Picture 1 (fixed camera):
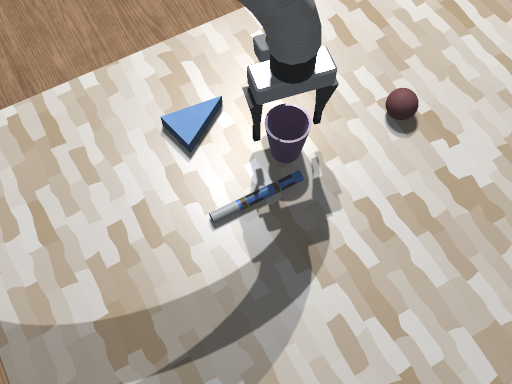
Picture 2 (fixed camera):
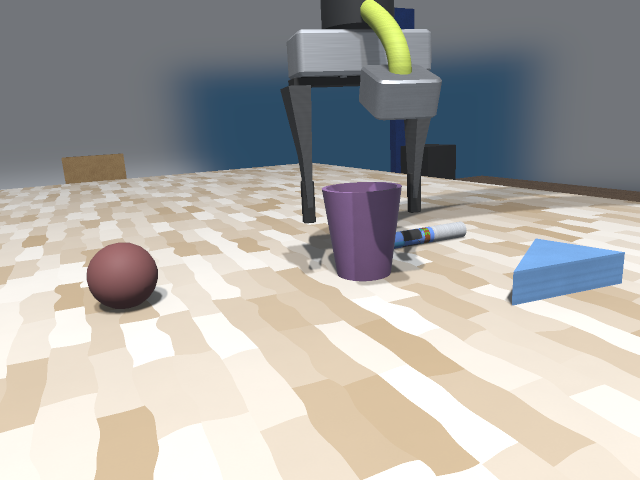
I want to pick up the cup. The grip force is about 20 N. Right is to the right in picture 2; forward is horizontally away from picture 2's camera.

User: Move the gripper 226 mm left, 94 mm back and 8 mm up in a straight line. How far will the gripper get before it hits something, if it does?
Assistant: About 9 mm
